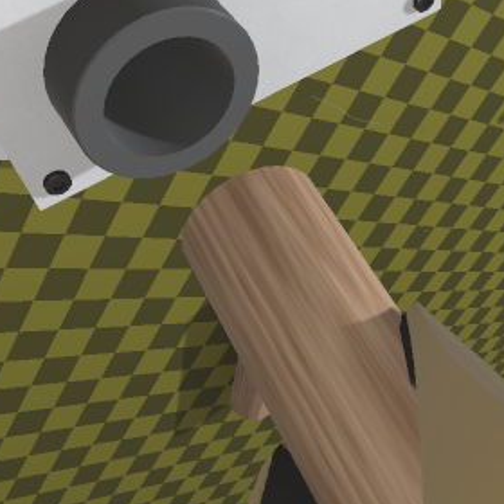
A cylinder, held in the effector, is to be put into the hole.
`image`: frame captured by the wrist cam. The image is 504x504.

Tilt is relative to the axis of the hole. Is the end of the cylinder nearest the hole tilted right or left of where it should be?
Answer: right
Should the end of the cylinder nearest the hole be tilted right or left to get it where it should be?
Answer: left
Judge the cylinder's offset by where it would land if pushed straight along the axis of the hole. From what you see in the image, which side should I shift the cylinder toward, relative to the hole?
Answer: The right
